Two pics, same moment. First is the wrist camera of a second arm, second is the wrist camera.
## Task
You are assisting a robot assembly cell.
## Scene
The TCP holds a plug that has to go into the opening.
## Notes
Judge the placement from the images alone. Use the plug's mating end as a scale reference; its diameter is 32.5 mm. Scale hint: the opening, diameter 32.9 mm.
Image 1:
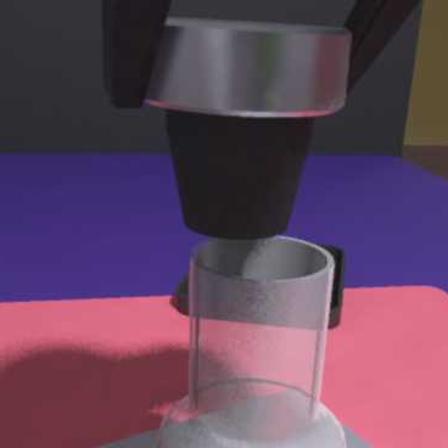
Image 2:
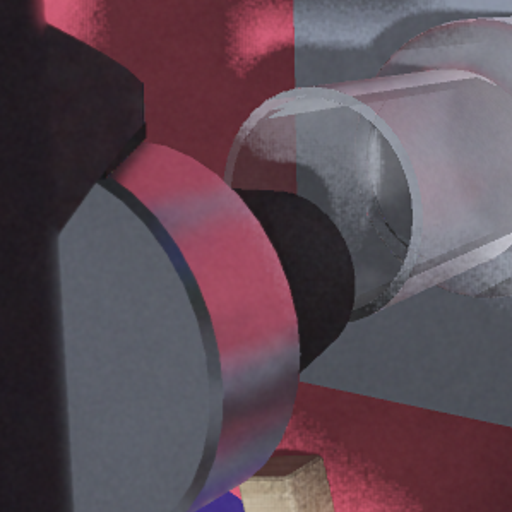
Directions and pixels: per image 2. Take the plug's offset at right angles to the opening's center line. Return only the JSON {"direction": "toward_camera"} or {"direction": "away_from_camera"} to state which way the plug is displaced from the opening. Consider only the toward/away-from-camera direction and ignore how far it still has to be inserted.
{"direction": "away_from_camera"}

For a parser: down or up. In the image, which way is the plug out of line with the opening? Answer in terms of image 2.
down
